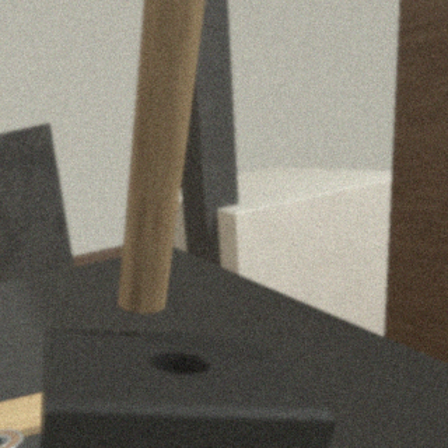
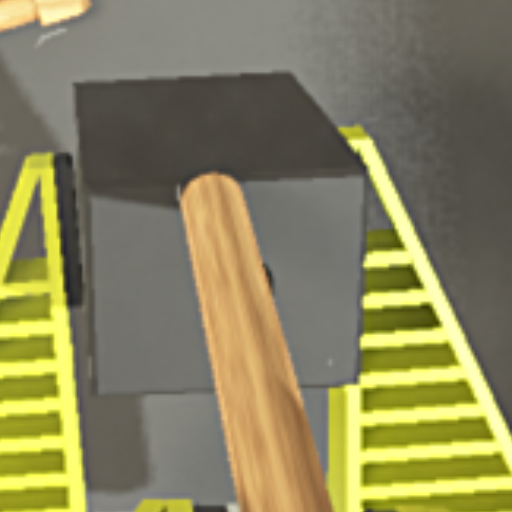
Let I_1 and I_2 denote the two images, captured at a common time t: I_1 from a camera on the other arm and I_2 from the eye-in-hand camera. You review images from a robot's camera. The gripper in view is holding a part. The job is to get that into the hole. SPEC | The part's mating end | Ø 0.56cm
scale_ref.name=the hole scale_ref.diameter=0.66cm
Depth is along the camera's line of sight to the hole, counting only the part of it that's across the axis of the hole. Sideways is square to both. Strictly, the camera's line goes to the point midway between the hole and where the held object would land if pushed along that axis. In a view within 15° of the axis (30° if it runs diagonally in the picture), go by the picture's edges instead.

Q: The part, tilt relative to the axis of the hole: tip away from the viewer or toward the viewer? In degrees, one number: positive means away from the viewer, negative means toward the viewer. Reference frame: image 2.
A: -7
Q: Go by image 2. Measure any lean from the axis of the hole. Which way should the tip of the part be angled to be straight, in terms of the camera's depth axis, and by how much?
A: Away from the camera, 7°
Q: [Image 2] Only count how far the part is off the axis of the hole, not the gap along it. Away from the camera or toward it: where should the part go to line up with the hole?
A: Away from it
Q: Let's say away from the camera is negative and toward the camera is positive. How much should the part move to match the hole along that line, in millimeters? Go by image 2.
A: -10.4 mm
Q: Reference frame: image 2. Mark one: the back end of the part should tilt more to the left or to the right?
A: right
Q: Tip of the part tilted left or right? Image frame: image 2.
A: Right
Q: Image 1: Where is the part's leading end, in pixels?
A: (141, 303)
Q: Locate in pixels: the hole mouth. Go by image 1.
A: (179, 363)
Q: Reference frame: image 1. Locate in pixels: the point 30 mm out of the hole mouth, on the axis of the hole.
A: (223, 41)
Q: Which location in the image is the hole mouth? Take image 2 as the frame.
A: (240, 287)
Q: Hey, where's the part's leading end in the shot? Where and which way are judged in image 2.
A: (212, 202)
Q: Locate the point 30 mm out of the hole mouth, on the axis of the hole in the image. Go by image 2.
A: (294, 430)
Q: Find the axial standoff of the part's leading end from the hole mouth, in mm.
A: 3.7
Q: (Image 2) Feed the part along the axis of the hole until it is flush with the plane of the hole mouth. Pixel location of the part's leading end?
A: (207, 190)
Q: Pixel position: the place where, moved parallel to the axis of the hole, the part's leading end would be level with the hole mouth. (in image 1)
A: (138, 333)
